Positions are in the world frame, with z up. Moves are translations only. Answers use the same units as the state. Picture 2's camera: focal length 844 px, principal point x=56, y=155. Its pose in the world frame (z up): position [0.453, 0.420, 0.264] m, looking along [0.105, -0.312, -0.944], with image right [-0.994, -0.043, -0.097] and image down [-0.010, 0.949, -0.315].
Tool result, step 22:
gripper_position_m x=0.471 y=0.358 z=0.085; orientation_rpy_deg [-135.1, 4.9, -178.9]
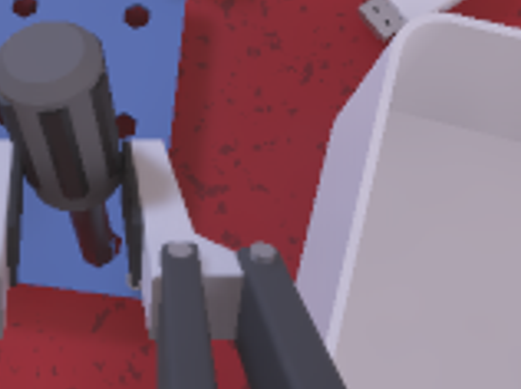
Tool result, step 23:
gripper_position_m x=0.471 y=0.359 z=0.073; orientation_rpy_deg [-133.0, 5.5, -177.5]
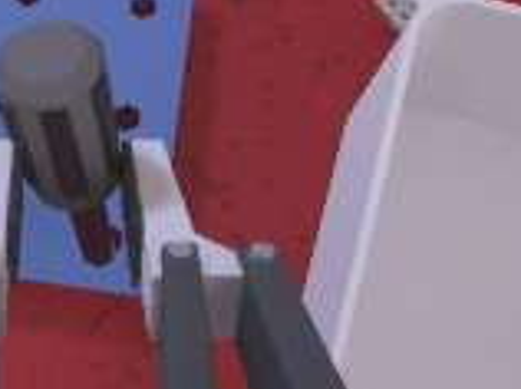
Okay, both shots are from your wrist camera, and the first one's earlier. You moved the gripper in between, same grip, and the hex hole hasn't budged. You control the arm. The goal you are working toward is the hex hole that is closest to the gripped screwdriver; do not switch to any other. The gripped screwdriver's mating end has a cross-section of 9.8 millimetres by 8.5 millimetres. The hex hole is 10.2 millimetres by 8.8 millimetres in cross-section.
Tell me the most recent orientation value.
[-133.0, 5.5, -177.5]
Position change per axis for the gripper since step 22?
x=0.000 y=0.001 z=-0.012
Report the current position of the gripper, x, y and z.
x=0.471 y=0.359 z=0.073
